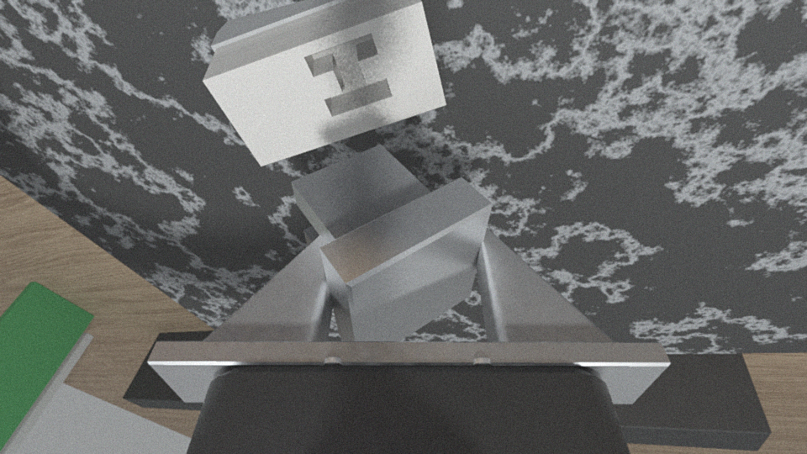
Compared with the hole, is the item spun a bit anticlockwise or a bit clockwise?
clockwise

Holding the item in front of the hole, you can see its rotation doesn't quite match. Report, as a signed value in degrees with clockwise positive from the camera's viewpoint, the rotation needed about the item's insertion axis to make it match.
-15.4 degrees

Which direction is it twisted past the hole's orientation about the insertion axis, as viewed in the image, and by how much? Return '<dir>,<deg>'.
clockwise,15.4

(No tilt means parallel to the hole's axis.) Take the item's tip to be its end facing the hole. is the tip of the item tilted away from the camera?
no

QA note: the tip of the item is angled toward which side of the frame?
Left

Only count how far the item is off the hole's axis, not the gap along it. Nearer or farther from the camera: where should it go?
nearer

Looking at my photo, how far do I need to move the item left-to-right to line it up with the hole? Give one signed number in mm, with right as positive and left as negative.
+7.0 mm
